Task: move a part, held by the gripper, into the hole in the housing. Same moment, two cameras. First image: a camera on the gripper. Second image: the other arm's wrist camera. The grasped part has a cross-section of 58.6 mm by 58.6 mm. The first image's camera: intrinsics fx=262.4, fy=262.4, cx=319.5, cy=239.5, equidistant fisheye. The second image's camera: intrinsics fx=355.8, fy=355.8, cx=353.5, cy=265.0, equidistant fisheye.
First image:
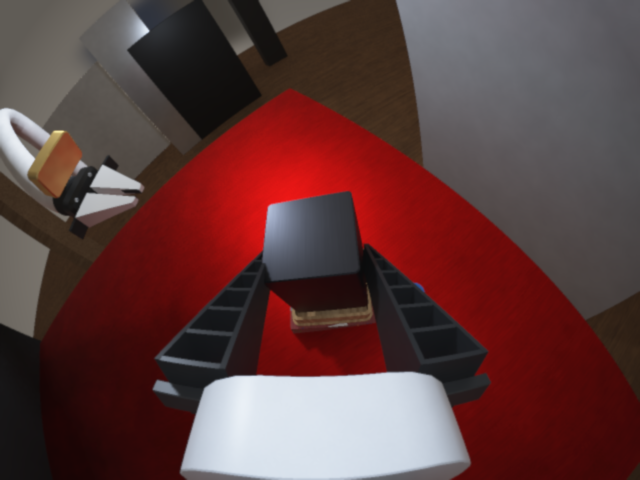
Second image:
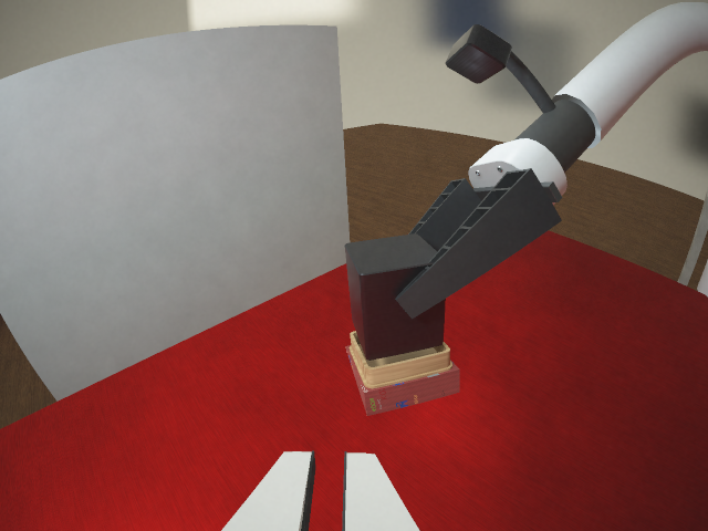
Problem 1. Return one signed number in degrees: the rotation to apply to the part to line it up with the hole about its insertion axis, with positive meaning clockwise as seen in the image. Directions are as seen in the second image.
-1.7
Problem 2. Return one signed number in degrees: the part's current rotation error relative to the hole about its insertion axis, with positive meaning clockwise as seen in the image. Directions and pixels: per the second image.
1.7
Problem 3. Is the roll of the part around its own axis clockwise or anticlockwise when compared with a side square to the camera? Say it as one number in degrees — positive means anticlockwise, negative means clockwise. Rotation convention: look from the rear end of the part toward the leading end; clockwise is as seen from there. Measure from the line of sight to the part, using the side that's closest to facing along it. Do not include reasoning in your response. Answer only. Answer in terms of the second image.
15.5
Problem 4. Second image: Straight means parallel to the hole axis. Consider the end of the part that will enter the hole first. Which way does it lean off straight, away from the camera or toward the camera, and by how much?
Away from the camera, 8.4°
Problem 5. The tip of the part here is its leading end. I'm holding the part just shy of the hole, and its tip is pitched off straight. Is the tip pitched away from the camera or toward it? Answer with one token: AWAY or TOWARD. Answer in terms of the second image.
AWAY
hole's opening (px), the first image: (329, 280)
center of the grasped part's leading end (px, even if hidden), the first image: (330, 276)
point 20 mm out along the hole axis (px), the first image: (328, 271)
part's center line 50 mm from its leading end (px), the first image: (314, 247)
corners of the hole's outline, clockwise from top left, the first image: (294, 252), (360, 247), (368, 311), (295, 317)
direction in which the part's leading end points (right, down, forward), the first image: [0.24, 0.50, 0.83]
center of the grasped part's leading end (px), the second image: (395, 331)
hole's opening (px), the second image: (397, 341)
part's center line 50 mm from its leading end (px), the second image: (393, 274)
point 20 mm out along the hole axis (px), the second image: (395, 318)
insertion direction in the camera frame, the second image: [0.11, 0.96, 0.26]
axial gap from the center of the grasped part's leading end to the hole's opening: 8.1 mm
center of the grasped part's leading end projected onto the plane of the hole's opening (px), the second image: (395, 340)
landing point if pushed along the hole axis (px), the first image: (330, 280)
